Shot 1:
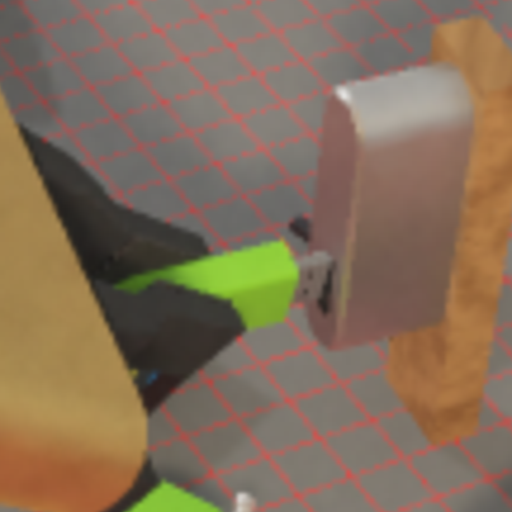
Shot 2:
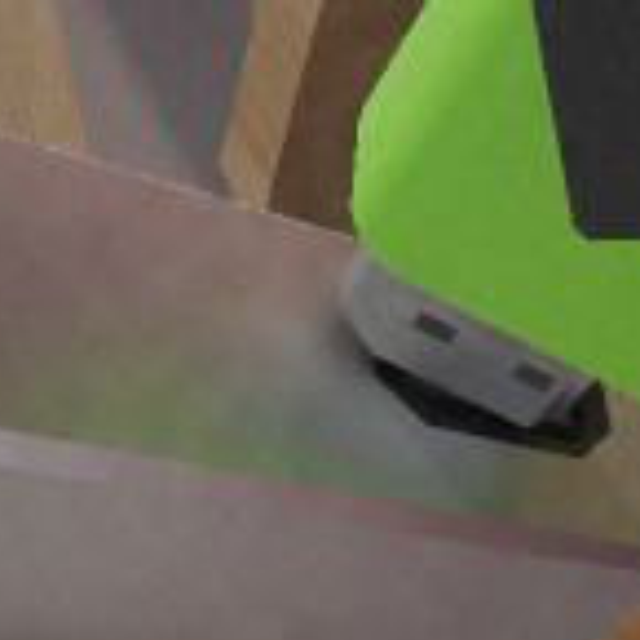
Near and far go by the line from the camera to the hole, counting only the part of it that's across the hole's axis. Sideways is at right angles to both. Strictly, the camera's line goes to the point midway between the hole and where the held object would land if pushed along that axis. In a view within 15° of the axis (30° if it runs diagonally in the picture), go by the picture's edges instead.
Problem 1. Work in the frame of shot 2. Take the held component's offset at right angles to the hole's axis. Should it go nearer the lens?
No
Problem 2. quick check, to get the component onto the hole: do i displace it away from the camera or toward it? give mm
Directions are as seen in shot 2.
away from the camera, 2.0 mm
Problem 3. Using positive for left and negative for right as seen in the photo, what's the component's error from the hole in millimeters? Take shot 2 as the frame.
+2.8 mm
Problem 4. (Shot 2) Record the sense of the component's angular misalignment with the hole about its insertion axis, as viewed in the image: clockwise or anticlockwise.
clockwise
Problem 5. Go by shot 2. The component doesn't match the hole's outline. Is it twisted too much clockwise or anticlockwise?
clockwise
